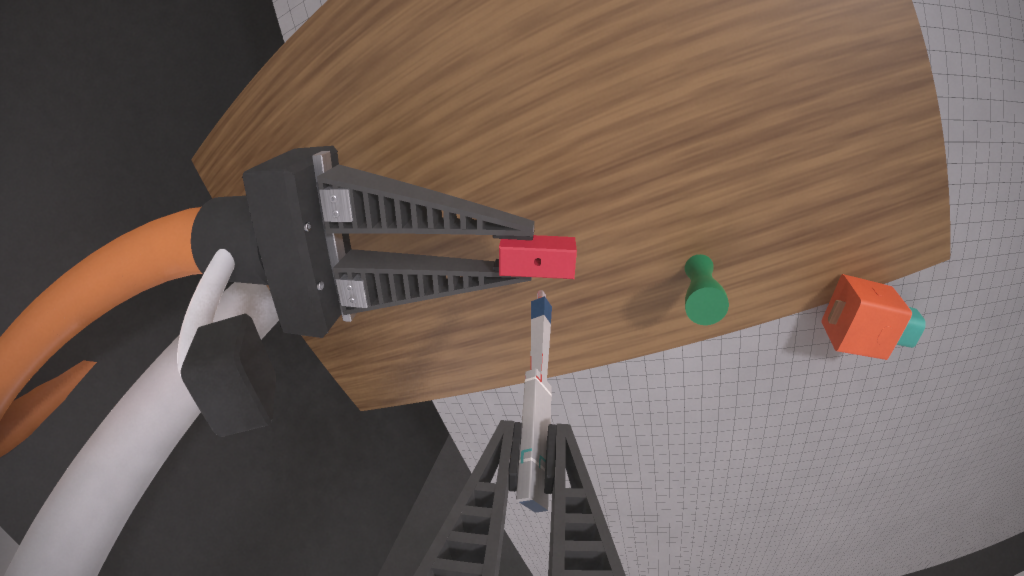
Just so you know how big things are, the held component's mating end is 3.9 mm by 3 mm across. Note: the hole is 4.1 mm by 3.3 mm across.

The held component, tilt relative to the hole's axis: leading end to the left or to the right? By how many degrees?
0°
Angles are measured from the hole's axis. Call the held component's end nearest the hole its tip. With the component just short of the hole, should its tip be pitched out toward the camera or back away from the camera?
Back away from the camera
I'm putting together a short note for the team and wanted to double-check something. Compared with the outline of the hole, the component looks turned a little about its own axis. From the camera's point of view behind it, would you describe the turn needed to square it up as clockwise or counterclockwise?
Clockwise
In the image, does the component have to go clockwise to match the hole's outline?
Yes.
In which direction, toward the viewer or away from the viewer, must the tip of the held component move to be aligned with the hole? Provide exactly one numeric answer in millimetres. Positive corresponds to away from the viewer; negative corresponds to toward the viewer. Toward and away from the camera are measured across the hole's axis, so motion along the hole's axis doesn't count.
-1.8
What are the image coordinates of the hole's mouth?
(538, 262)
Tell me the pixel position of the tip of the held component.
(541, 293)
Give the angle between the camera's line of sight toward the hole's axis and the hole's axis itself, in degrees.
27°
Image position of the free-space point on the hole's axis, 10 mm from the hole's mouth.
(537, 272)
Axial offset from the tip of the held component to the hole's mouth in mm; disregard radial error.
24.9 mm
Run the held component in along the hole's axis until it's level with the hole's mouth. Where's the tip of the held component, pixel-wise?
(543, 265)
